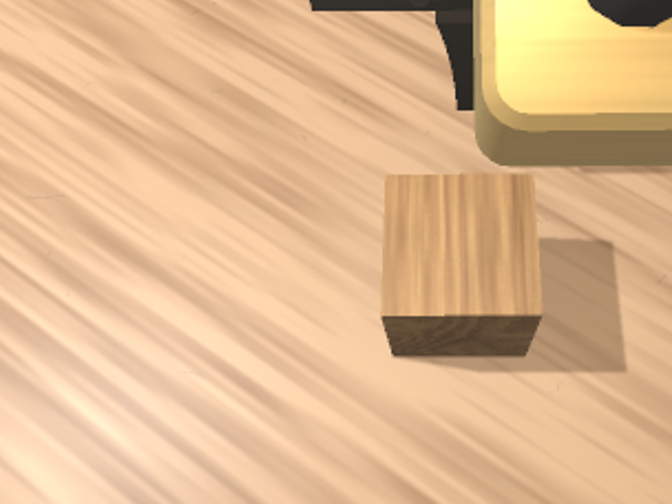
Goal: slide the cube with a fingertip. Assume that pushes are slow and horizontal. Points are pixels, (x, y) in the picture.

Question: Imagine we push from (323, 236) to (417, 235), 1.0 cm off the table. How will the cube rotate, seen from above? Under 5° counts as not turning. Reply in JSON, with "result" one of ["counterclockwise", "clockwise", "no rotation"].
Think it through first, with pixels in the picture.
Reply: In the picture, it goes mostly right.
The center of mass is at (459, 270). Projected to the push's height, it's at (458, 282).
The push's line passes above the center of mass.
Pushing right, above the center of mass, turns it clockwise.
Answer: {"result": "clockwise"}
